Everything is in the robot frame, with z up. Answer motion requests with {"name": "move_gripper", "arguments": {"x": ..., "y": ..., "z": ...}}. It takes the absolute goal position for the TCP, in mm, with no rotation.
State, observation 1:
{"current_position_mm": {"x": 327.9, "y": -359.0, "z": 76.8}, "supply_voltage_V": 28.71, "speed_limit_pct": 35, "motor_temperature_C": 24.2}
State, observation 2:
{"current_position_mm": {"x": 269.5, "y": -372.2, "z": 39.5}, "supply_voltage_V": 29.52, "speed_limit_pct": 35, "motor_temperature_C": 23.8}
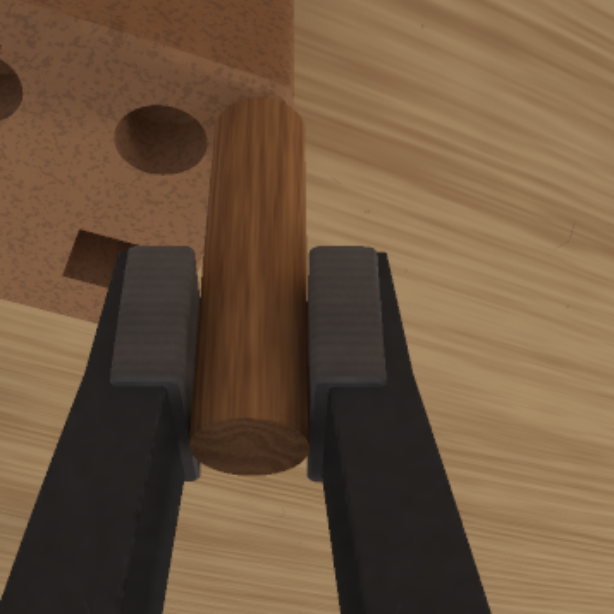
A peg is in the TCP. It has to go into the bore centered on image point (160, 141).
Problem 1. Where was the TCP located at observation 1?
{"x": 327.9, "y": -359.0, "z": 76.8}
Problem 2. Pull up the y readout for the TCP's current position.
-372.2 mm
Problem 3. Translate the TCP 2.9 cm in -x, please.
{"name": "move_gripper", "arguments": {"x": 240.5, "y": -372.2, "z": 39.5}}
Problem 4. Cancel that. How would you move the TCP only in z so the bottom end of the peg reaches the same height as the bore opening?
{"name": "move_gripper", "arguments": {"x": 269.5, "y": -372.2, "z": 39.4}}
